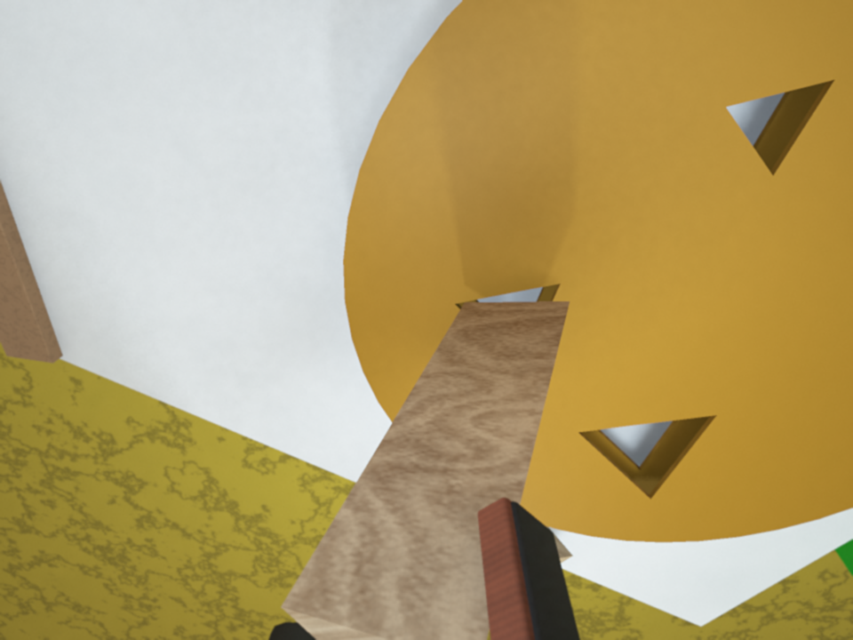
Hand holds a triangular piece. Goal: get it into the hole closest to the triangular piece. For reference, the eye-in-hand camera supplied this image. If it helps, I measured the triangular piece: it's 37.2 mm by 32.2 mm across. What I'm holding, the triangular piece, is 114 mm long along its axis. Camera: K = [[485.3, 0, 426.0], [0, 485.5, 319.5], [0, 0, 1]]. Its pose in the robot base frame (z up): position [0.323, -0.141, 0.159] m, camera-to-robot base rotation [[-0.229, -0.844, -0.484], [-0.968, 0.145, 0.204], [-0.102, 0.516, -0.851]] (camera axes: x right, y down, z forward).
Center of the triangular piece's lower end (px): (518, 328)
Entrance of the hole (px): (511, 319)
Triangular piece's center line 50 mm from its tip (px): (482, 421)
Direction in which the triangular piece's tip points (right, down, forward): [0.35, -0.51, 0.79]
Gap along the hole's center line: 7.7 mm
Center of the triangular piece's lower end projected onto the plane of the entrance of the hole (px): (517, 317)

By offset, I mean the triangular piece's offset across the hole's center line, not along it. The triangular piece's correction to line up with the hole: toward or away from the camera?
Away

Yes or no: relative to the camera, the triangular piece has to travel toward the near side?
No

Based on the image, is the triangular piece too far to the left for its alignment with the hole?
No

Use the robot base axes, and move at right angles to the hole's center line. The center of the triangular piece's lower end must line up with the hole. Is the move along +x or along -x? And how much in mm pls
-x, 0.8 mm

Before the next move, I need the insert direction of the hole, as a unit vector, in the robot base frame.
[0.00, 0.00, -1.00]

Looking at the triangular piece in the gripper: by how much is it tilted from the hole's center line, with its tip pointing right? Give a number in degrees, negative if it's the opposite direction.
14.6

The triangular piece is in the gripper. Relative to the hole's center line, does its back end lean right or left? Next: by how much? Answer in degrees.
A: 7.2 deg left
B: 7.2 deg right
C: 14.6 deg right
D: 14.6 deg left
D

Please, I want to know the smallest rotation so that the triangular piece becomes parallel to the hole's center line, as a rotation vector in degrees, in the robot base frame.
[15, -2, 0]

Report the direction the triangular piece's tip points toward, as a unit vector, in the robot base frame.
[-0.04, -0.25, -0.97]

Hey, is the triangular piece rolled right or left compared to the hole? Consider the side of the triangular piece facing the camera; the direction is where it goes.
Right

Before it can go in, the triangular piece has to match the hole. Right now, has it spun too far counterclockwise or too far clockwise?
clockwise
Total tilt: 14.7 deg
